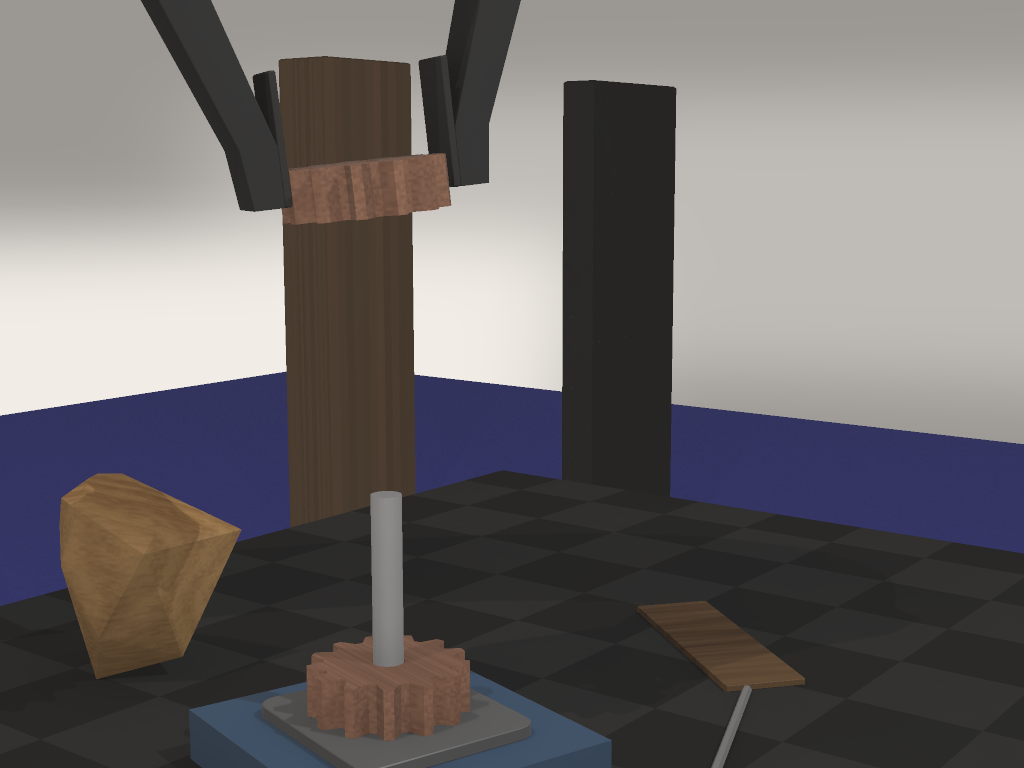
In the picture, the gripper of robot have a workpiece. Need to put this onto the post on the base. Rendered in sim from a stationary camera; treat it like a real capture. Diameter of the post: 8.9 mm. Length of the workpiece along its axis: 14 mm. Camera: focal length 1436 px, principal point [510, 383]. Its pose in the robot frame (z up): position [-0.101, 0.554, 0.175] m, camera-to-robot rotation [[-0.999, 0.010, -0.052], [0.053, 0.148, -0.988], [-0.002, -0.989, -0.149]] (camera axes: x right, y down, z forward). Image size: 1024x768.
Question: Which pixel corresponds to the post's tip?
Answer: [386, 494]
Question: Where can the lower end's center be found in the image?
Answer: [367, 213]
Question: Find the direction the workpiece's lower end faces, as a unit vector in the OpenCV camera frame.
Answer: [0.10, 0.98, 0.19]
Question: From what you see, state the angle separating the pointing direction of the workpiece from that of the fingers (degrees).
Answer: 0.0°
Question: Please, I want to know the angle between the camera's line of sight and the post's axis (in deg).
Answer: 77.1°
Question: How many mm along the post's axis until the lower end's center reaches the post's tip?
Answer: 79 mm
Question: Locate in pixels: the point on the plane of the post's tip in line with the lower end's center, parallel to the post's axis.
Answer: [372, 490]
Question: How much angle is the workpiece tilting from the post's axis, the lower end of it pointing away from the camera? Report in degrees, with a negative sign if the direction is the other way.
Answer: +1.7
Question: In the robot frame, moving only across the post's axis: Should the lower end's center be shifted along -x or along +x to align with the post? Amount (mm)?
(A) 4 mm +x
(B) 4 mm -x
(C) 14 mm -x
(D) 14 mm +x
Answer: B
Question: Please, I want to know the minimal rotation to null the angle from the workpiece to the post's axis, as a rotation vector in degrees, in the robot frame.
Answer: [2, -6, 0]
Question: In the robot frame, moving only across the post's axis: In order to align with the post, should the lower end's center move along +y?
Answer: Yes
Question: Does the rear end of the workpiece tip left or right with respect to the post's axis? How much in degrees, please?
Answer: Left, 5.9°
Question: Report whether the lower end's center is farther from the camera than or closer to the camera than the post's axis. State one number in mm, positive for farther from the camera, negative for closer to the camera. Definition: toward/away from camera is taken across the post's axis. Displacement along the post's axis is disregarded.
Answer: +6
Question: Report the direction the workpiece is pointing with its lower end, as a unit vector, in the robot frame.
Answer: [-0.10, -0.03, -0.99]
